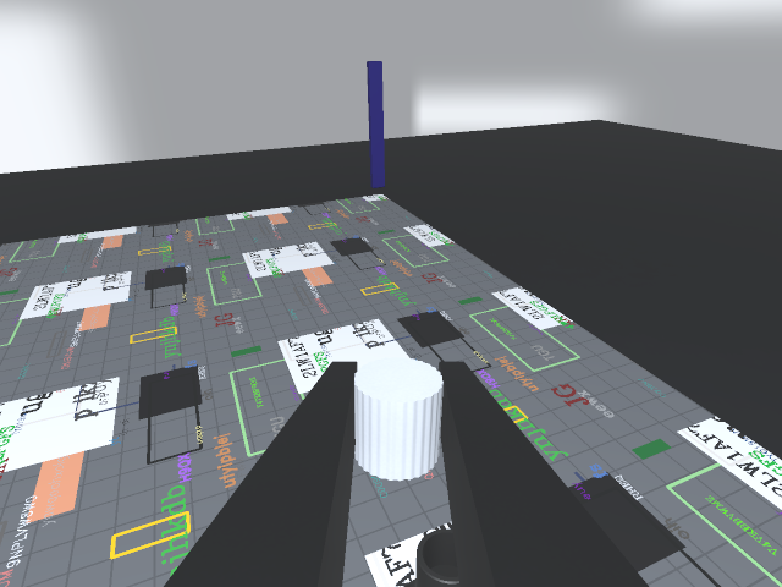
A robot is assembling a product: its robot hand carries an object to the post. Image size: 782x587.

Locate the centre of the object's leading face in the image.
(396, 451)
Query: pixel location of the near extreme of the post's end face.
(449, 582)
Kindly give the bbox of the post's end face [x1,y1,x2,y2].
[416, 528, 481, 582]
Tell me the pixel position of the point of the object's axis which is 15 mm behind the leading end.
(397, 406)
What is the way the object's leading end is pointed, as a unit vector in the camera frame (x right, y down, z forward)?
[-0.02, 0.94, 0.34]
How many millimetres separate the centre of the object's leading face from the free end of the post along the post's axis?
29.4 mm
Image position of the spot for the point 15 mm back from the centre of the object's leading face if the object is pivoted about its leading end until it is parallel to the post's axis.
(396, 406)
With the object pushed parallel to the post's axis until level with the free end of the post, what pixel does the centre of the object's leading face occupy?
(396, 529)
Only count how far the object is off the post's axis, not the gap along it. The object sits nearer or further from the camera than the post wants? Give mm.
Further, 7.7 mm.
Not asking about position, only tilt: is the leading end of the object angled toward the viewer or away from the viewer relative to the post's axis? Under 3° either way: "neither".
neither
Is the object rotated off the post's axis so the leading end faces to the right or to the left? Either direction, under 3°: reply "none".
none
